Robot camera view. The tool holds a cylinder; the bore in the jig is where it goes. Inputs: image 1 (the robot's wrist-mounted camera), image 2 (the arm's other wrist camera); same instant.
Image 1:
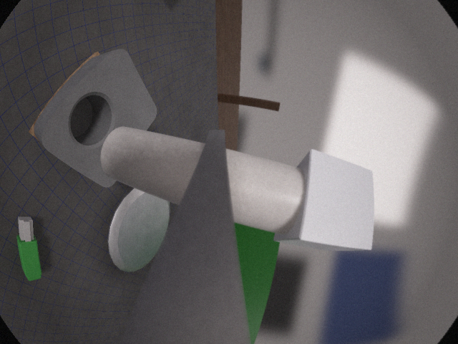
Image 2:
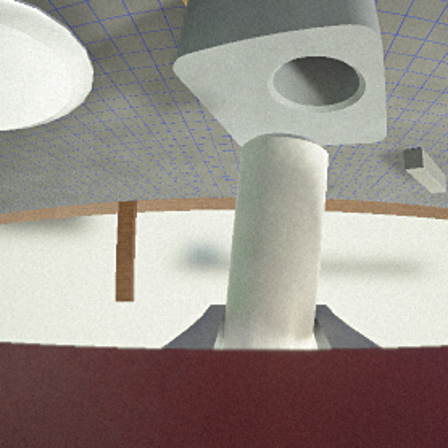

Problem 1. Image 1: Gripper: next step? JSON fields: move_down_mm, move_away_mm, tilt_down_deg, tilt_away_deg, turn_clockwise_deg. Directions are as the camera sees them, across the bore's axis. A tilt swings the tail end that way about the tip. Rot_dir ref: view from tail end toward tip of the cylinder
{"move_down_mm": -11.9, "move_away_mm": -4.8, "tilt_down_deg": 3, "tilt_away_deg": -6, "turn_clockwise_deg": 0}
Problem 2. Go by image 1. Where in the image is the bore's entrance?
(93, 120)
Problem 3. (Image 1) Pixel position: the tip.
(117, 152)
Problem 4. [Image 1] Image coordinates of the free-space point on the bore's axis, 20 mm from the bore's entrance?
(109, 124)
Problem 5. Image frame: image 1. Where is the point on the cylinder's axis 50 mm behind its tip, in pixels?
(207, 179)
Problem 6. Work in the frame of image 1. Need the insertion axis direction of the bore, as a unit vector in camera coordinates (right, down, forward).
[-0.93, -0.30, 0.22]
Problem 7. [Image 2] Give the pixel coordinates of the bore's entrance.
(316, 87)
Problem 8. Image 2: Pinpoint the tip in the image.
(285, 147)
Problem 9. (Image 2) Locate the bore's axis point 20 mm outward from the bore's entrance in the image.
(317, 133)
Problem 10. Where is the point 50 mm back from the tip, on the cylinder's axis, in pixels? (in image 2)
(270, 308)
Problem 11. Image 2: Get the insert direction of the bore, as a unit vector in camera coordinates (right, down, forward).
[0.04, -1.00, 0.05]
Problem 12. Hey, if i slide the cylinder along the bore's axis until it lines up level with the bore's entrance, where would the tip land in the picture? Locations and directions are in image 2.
(286, 74)
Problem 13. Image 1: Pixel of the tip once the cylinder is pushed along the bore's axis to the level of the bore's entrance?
(92, 141)
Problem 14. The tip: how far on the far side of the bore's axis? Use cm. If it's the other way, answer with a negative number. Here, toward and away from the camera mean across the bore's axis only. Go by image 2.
-0.74
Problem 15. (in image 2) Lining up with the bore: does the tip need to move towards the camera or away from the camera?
away
